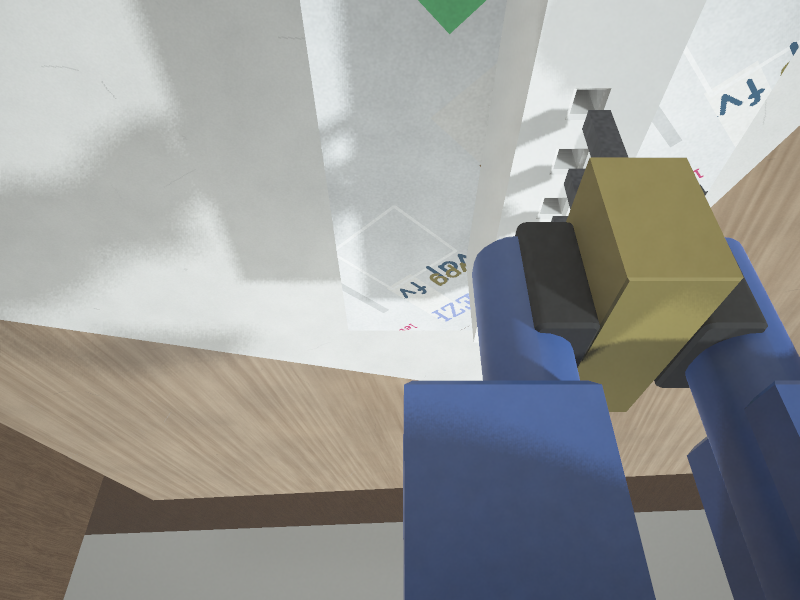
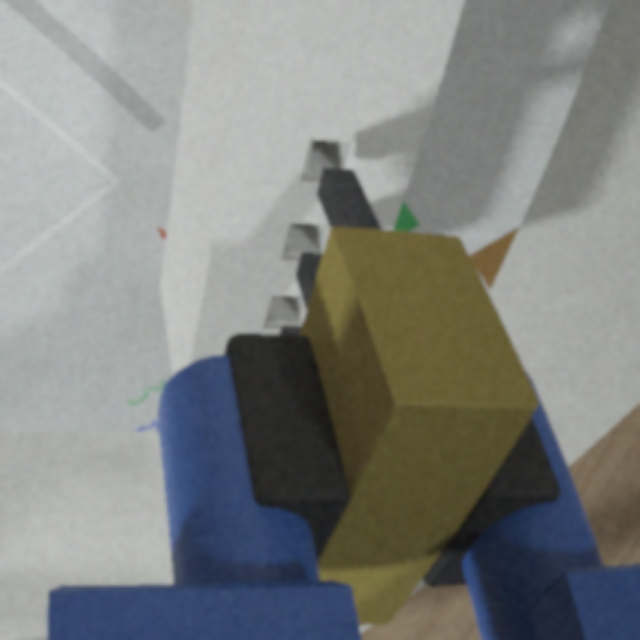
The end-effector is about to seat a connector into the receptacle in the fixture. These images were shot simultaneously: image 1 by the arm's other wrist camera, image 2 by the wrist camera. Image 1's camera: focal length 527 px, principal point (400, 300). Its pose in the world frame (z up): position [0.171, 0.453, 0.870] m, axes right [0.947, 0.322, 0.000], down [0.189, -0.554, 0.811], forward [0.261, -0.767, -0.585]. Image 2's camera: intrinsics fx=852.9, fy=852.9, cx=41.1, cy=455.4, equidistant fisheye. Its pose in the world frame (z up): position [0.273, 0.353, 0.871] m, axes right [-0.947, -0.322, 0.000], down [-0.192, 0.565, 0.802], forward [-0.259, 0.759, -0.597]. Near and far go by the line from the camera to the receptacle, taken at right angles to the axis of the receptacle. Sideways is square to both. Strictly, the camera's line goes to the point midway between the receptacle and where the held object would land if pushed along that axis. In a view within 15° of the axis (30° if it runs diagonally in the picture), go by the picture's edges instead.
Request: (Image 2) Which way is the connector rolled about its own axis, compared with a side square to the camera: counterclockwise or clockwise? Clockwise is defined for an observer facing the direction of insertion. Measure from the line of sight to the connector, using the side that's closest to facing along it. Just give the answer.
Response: Clockwise

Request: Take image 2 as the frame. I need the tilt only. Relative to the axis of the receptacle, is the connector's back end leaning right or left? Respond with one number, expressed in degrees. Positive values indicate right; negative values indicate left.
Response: 0.3

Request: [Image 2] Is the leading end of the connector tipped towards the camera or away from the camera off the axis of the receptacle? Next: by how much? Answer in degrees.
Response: Away, 0.6°

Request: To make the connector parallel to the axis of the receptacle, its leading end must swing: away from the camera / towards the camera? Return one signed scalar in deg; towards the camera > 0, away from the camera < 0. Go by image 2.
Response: 0.6
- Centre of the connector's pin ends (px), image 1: (576, 176)
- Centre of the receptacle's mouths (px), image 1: (569, 161)
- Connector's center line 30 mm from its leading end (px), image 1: (614, 314)
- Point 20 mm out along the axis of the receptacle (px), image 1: (591, 242)
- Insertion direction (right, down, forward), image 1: [0.00, -0.81, 0.59]
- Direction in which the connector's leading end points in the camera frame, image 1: [0.00, -0.82, 0.58]
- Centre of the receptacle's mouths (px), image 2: (309, 242)
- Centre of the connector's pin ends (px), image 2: (312, 264)
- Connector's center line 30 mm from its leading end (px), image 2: (376, 469)
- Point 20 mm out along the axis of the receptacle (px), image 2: (348, 362)
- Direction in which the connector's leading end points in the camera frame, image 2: [0.00, -0.80, 0.61]
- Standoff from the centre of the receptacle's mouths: 4 mm
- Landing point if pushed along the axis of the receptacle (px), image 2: (305, 242)
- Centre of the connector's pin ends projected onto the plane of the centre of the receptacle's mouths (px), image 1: (571, 161)
